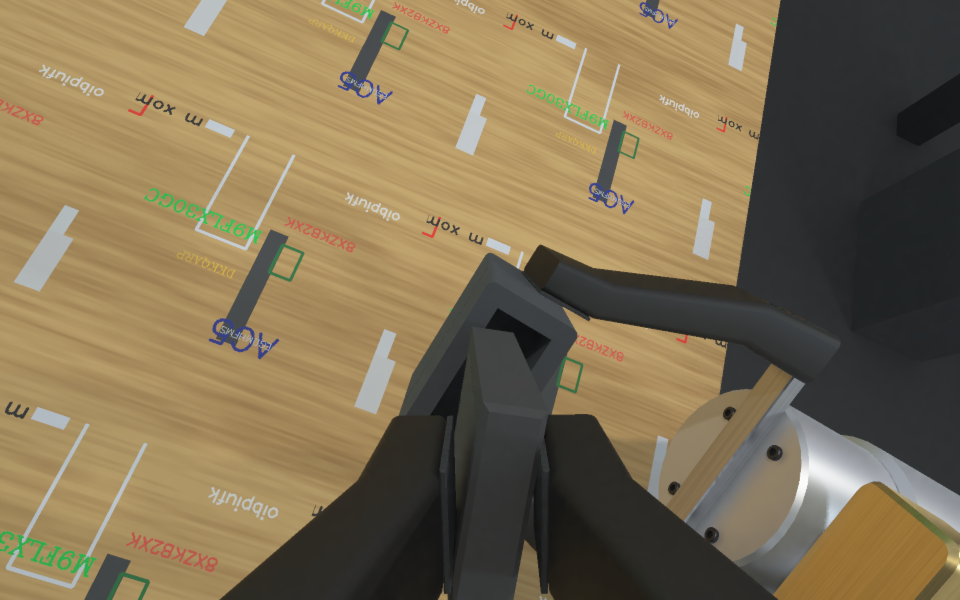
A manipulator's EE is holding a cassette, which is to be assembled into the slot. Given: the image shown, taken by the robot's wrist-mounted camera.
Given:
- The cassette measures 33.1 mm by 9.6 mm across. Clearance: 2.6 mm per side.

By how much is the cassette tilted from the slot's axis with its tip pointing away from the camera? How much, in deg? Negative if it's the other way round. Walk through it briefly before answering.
Tip at (480, 397)
50 mm back along its center line: (494, 497)
If it were straight, that would be at (480, 514)
The difference has a component of 16.4 px toward the camera
At about 5.86 px/mm, that's 16.4 / 5.86 = 2.8 mm
Its tail end leans asin(2.8 / 50) = 3° that way, so its tip points away from the camera
=> 3
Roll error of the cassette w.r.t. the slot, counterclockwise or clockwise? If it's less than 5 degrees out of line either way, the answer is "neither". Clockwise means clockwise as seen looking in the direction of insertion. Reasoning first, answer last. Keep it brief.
Across its tip, its midline runs from (464, 395) to (496, 400)
Matched to the slot, that would run from (466, 389) to (494, 405)
So it's rolled about 22° counterclockwise
=> counterclockwise
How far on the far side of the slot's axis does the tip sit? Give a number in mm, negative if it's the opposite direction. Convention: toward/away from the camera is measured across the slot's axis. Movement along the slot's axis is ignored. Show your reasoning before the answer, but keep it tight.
Tip at (480, 397), slot at (481, 390)
Gap along the axis ≈ 3.8 mm
Pushed straight in, it lands at (480, 391)
Its miss has a component of 1.3 px away from the camera
Scale that way ≈ 3.96 px/mm
Offset = 1.3 / 3.96 = 0.3 mm
=> 0.3
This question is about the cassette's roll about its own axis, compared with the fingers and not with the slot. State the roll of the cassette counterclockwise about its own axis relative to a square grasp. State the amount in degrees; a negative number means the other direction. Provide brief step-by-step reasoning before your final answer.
Across its tip, its midline runs from (464, 395) to (496, 400)
Square in the fingers, that would run from (464, 398) to (497, 397)
So it's rolled about 10° clockwise
=> -10
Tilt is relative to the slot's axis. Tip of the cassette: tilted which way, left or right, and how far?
2° to the left
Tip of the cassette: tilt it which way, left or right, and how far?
2° to the right
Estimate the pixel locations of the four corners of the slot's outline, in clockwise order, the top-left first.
(497, 307), (551, 339), (467, 468), (414, 439)
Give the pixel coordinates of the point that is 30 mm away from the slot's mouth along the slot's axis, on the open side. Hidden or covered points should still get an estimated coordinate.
(482, 445)
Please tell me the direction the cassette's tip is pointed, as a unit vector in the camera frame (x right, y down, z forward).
[-0.04, -0.16, 0.99]
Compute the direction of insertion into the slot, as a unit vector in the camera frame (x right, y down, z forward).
[0.00, -0.21, 0.98]
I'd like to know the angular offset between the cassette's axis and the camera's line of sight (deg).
18 degrees
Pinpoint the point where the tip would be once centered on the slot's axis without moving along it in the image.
(481, 396)
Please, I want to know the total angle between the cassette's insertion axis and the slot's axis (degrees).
4 degrees
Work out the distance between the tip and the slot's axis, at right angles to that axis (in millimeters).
0.4 mm
